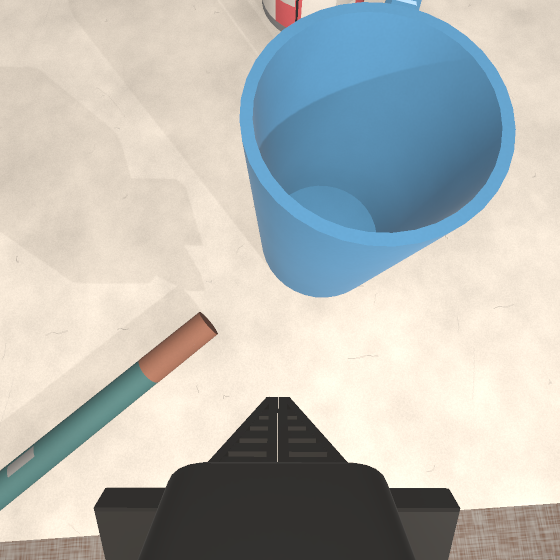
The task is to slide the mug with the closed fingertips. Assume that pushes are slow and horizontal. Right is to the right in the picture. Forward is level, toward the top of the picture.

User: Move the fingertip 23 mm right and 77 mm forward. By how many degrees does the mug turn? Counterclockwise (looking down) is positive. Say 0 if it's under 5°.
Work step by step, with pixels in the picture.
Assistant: The push goes from (278, 403) to (327, 228).
In the picture, it goes mostly up.
The center of mass is at (338, 194).
The push's line passes through the center of mass.
Pushing up, through the center of mass, slides it with almost no turn.
Answer: 0
